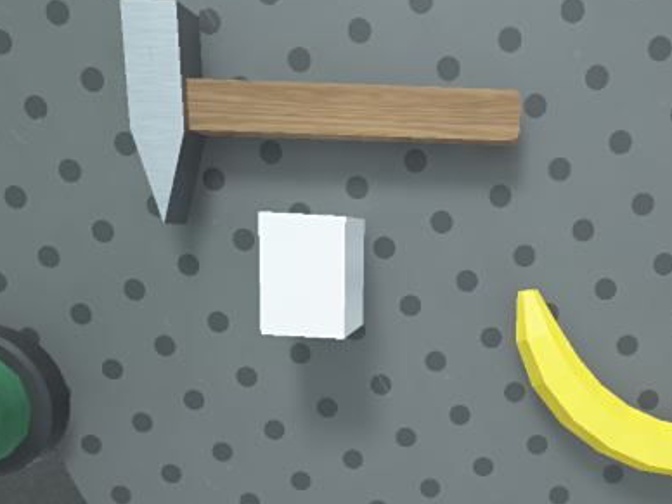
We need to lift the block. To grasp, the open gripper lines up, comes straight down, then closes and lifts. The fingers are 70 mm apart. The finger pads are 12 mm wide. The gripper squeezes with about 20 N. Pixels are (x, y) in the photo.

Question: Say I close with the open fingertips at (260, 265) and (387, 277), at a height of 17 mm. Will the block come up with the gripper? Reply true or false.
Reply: true
